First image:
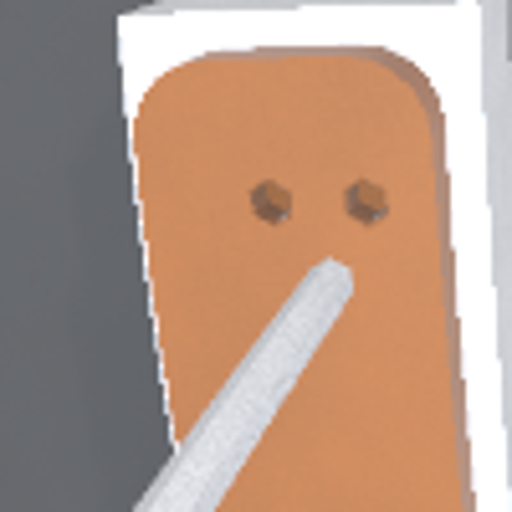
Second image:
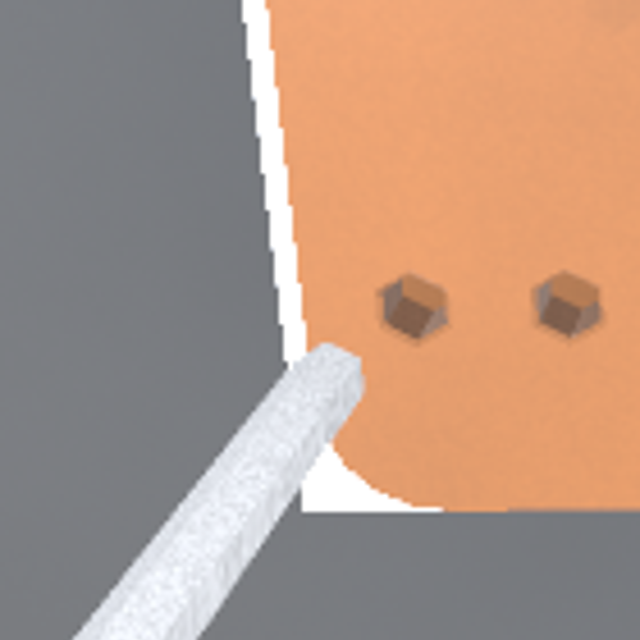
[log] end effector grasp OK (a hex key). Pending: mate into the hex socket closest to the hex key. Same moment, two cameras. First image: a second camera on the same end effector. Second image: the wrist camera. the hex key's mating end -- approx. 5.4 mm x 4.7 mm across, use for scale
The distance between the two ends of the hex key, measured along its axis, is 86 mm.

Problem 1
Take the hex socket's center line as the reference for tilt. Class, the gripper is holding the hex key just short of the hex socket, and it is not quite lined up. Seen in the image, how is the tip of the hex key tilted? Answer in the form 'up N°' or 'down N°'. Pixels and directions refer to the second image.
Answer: down 2°
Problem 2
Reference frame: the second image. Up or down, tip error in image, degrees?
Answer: Down 2°
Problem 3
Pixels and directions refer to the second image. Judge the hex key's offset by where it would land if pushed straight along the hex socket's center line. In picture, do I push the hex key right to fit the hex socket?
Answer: Yes
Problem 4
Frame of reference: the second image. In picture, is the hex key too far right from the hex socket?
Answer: No
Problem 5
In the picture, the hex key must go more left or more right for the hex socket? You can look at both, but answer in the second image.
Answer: More right
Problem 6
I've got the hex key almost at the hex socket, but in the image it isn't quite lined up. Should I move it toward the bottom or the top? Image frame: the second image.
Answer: bottom
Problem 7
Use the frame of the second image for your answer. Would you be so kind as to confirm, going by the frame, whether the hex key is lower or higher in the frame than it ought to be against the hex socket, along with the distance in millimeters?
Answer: Higher, 3.2 mm
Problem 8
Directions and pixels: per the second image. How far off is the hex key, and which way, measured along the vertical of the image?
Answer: 3.2 mm toward the top
